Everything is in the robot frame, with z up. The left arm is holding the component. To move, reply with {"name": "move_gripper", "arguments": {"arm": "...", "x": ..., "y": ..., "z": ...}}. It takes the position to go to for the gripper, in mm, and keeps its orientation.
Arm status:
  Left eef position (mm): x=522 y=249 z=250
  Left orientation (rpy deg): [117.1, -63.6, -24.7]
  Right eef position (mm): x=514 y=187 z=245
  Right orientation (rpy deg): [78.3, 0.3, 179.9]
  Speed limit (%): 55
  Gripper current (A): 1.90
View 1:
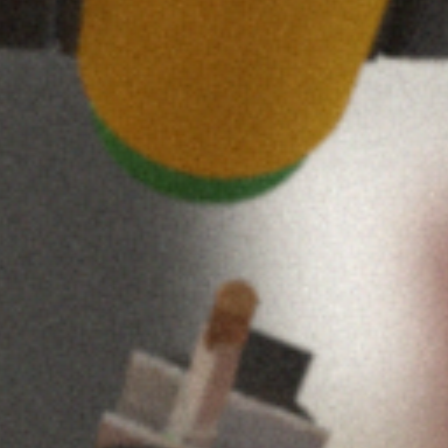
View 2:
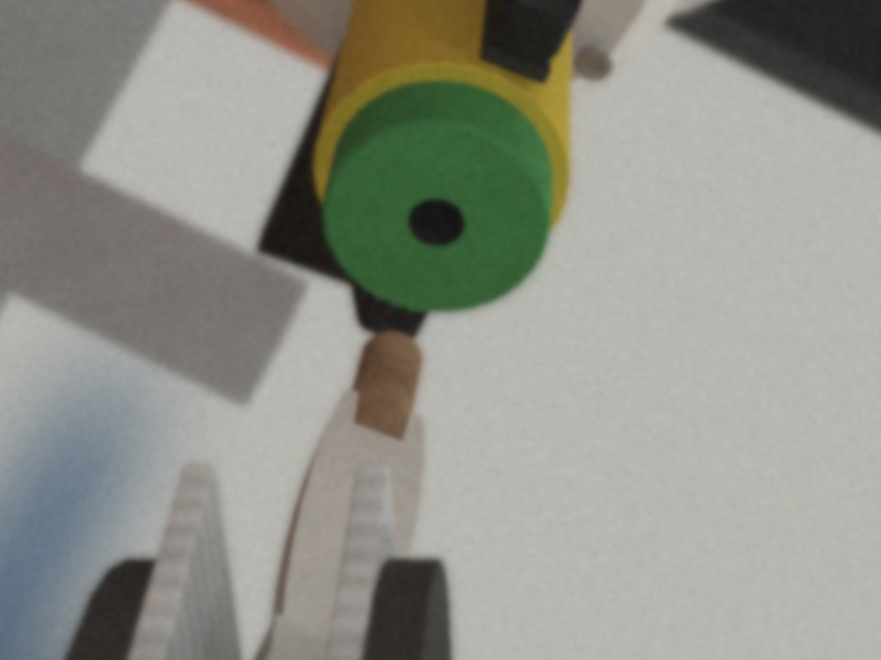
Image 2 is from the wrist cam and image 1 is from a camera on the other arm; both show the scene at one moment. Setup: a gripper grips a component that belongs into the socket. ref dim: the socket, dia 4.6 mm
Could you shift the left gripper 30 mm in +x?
{"name": "move_gripper", "arguments": {"arm": "left", "x": 552, "y": 249, "z": 250}}
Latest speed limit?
55%
